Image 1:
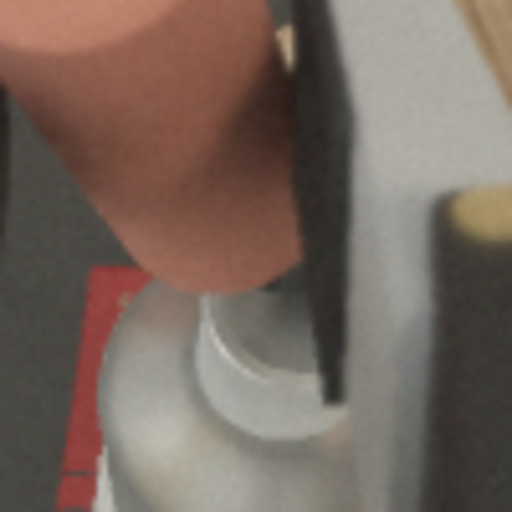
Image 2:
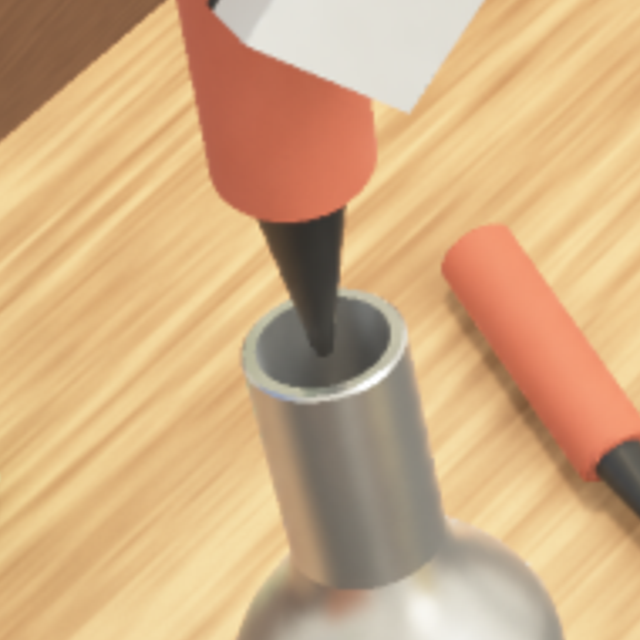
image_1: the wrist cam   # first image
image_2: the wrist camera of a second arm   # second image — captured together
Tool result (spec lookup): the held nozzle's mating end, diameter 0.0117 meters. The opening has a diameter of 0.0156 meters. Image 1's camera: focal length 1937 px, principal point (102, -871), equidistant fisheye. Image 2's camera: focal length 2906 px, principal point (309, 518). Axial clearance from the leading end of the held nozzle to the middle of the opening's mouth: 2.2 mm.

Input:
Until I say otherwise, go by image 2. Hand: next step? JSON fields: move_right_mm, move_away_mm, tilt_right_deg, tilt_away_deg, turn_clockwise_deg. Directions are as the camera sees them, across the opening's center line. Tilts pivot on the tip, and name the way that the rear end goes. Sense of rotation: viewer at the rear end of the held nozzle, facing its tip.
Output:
{"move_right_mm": 0.2, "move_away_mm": 3.8, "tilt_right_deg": -3, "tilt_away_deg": 10, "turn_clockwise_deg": 0}
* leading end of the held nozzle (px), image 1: (267, 280)
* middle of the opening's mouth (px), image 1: (304, 297)
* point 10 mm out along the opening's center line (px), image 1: (312, 273)
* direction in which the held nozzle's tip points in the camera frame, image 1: [0.20, 0.73, 0.65]
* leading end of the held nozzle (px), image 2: (323, 348)
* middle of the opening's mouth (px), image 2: (322, 341)
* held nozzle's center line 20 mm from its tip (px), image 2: (303, 227)
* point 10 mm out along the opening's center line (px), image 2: (307, 274)
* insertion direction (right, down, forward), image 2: [0.18, 0.71, 0.69]
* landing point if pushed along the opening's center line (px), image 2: (326, 363)
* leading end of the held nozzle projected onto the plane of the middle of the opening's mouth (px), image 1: (266, 285)
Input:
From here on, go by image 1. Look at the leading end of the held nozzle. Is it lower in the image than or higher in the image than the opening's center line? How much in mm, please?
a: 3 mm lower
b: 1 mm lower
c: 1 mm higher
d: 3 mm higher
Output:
c
